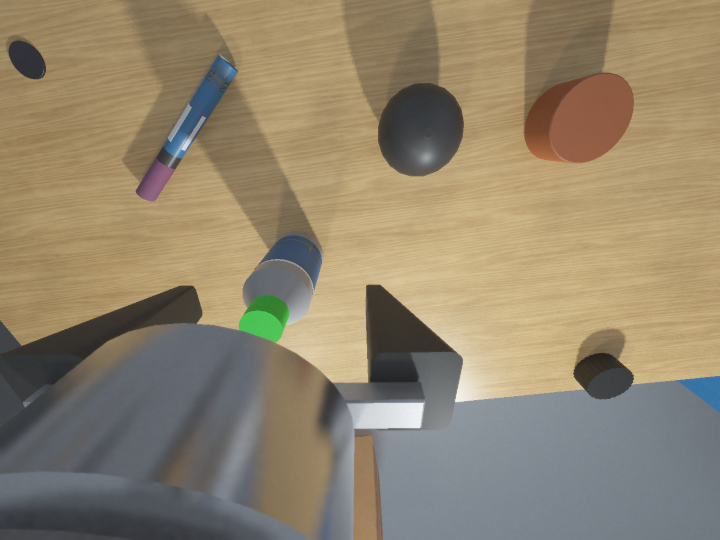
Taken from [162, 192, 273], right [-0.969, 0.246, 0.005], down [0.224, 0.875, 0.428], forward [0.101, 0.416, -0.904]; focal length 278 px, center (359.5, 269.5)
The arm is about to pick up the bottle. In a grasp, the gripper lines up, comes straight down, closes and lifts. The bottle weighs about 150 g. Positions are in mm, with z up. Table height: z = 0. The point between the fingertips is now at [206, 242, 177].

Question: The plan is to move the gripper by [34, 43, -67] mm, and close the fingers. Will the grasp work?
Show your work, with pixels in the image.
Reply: Open fingertips: [234, 311] and [330, 310]
Their height above the table: 110 mm
Way in: clear.
The fingers overlap it by 17 mm from their tips.
Width at the pads: 29 mm
Once gripped, the pads press on it head-on.
Weight: about 150 g
Center of mass: [287, 277], 2 mm horizontally from the middle of where it's gripped
The pads can hold that.
Answer: Yes

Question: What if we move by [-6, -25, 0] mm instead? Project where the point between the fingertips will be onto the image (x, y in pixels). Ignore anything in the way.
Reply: [272, 240]

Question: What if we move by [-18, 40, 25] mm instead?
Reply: [350, 413]

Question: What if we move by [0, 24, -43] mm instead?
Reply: [315, 295]

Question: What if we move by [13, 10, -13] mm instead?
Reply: [270, 310]

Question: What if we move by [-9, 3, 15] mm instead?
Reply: [299, 324]

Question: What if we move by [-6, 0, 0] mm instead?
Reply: [295, 297]

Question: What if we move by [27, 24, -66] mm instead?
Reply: [282, 286]
